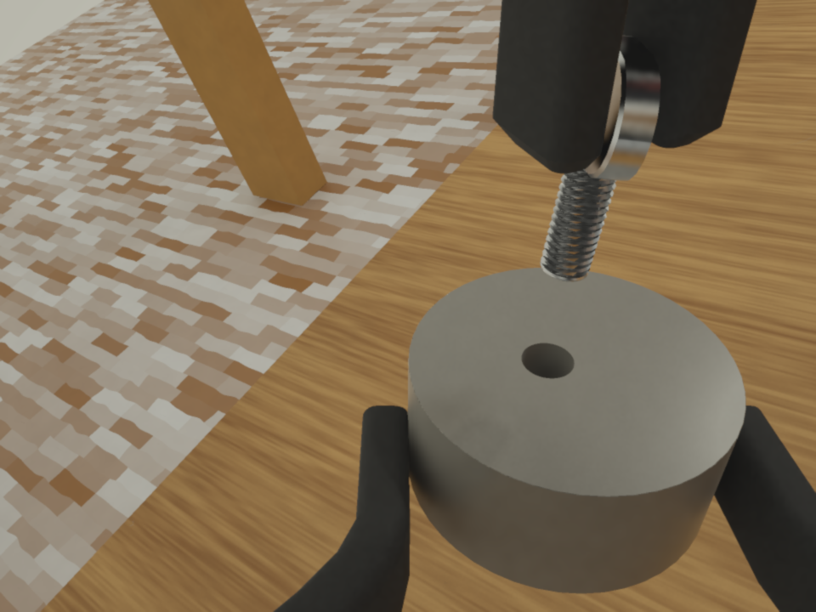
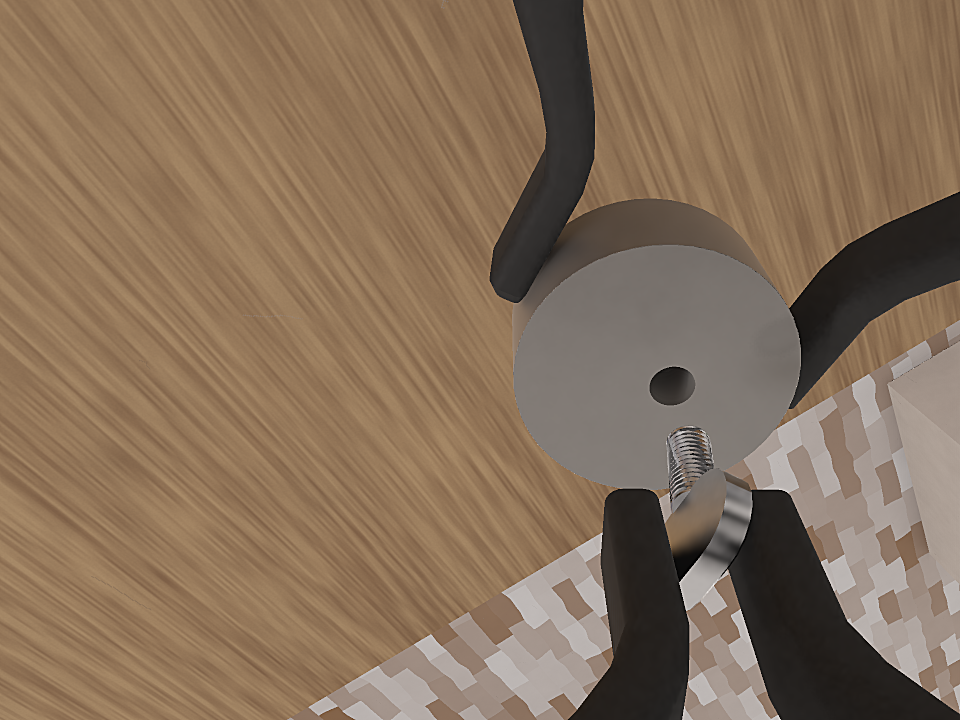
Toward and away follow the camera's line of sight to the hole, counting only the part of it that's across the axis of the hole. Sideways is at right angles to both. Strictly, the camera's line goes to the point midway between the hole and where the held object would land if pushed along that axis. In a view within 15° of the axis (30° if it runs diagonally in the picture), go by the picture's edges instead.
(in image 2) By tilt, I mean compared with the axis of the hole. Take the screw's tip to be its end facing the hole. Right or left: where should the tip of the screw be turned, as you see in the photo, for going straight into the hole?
left

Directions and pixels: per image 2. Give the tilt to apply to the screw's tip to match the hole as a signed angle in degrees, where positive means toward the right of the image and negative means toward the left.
-7°
